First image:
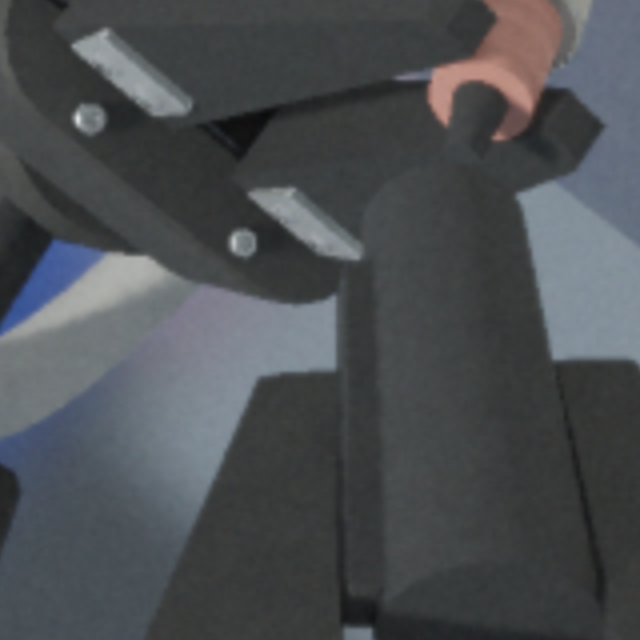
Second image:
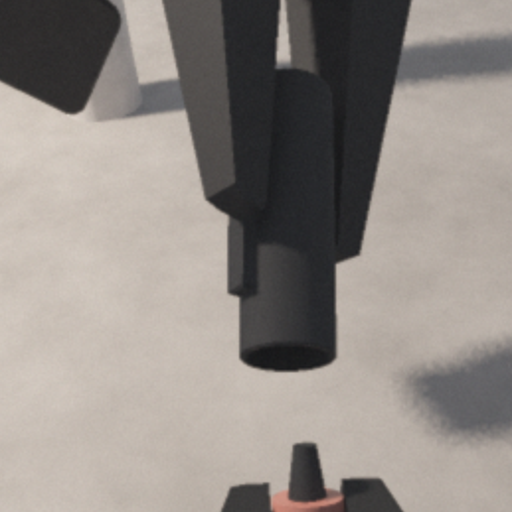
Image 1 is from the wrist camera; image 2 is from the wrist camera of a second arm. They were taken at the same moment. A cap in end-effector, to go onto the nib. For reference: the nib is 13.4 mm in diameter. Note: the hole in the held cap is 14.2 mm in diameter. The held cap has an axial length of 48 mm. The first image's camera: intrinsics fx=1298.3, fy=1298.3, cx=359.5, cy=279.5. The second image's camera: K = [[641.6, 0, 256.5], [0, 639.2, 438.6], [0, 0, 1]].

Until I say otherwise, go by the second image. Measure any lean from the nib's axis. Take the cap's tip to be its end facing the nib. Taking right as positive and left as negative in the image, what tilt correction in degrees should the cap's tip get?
2°
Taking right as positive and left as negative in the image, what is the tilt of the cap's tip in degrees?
-2°
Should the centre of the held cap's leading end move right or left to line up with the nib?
right
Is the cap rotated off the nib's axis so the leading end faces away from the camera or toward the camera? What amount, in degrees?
toward, 22°
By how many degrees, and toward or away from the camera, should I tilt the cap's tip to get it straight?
22 degrees, away from the camera.
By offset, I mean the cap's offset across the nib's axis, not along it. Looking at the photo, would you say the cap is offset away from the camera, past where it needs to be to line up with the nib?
Yes
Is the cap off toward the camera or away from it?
away
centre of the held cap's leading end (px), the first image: (442, 229)
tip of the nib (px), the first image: (461, 157)
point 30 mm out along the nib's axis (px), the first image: (386, 377)
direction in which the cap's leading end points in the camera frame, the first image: [-0.02, -0.63, 0.78]
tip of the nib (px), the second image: (304, 444)
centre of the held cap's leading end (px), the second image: (287, 358)
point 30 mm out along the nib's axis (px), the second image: (295, 257)
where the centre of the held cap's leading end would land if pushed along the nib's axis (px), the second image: (292, 440)
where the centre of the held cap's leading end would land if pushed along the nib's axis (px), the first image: (475, 133)
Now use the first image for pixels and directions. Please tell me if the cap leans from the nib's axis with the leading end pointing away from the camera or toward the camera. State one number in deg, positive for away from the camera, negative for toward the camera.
+16
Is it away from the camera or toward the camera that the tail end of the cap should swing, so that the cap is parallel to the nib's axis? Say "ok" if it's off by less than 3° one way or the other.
away
